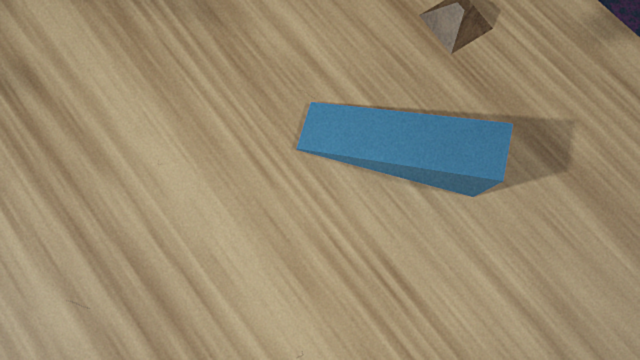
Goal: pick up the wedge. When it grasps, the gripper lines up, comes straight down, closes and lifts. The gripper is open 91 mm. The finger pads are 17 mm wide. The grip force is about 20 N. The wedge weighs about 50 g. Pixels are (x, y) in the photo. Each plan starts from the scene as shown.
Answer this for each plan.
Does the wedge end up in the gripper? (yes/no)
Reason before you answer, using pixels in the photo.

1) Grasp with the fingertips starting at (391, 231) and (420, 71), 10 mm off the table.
Way in: clear.
The fingers overlap it by 15 mm from their tips.
Width at the pads: 29 mm
Once gripped, the pads press on it head-on.
Weight: about 50 g
Center of mass: (419, 148), 6 mm horizontally from the middle of where it's gripped
The pads can hold that.
Answer: yes

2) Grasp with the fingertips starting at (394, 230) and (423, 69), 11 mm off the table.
Way in: clear.
The fingers overlap it by 14 mm from their tips.
Width at the pads: 29 mm
Once gripped, the pads press on it head-on.
Weight: about 50 g
Center of mass: (419, 148), 5 mm horizontally from the middle of where it's gripped
The pads can hold that.
Answer: yes

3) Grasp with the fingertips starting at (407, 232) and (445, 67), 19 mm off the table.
Way in: clear.
The fingers overlap it by 9 mm from their tips.
Width at the pads: 28 mm
Once gripped, the pads press on it head-on.
Weight: about 50 g
Center of mass: (419, 148), 3 mm horizontally from the middle of where it's gripped
The pads can hold that.
Answer: yes

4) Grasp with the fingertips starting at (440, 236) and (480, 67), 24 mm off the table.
Way in: clear.
The fingers overlap it by 9 mm from their tips.
Width at the pads: 28 mm
Once gripped, the pads press on it head-on.
Weight: about 50 g
Center of mass: (419, 148), 18 mm horizontally from the middle of where it's gripped
The pads can hold that.
Answer: yes

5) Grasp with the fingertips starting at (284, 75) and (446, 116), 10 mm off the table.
Way in: a finger hits the wedge at (462, 117).
Answer: no

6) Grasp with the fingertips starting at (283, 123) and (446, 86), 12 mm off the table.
Way in: clear.
The fingers overlap it by 6 mm from their tips.
They meet a corner or a slope.
That's too steep for friction to hold.
Answer: no

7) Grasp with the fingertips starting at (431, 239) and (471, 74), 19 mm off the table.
Way in: clear.
The fingers overlap it by 14 mm from their tips.
Width at the pads: 28 mm
Once gripped, the pads press on it head-on.
Weight: about 50 g
Center of mass: (419, 148), 16 mm horizontally from the middle of where it's gripped
The pads can hold that.
Answer: yes

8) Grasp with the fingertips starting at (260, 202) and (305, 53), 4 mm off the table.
Way in: clear.
Between the pads: nothing. They close 6 mm to the side of it.
Answer: no
